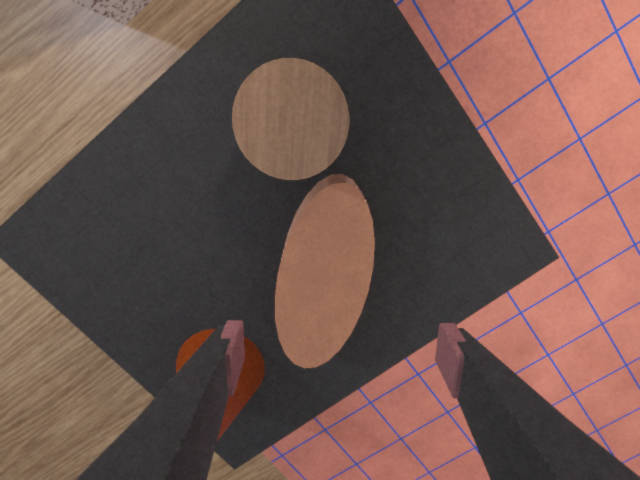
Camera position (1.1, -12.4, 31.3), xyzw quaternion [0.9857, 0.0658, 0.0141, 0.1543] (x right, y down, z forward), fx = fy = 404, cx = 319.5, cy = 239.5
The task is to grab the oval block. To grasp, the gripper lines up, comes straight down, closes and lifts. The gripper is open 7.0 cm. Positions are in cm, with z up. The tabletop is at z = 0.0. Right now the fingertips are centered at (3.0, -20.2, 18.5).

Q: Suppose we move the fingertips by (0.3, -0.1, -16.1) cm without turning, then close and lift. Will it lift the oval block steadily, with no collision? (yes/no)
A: yes
